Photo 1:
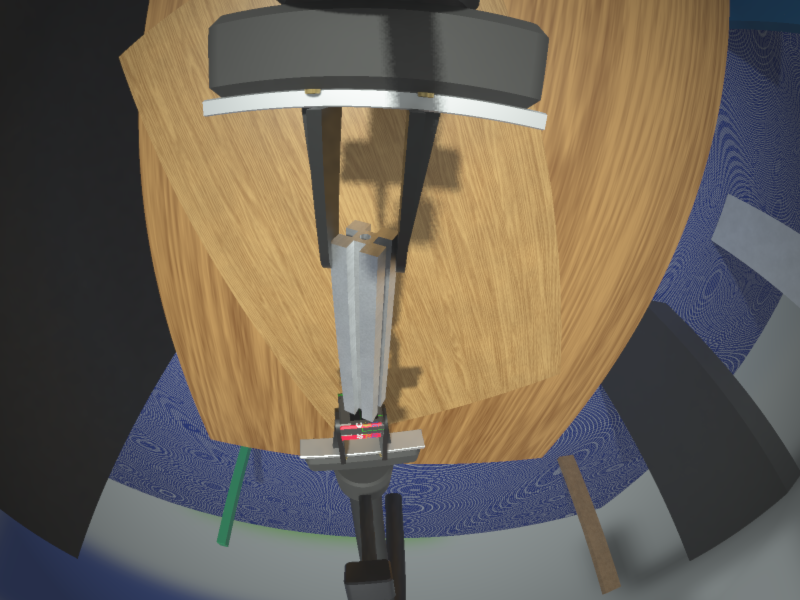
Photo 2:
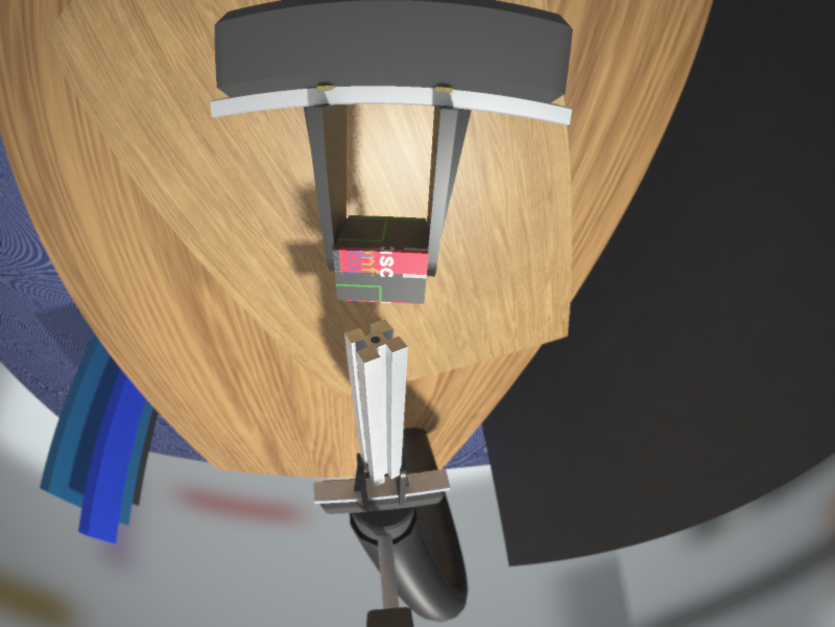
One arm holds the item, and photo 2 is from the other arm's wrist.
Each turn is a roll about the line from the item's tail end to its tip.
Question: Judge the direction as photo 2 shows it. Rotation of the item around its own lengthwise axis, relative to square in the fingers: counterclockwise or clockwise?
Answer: counterclockwise
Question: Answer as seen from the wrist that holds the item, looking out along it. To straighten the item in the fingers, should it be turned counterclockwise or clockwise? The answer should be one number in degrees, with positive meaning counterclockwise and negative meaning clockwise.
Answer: 22
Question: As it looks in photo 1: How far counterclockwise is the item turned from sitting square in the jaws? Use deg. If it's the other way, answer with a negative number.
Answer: -22
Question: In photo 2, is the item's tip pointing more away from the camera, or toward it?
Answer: toward
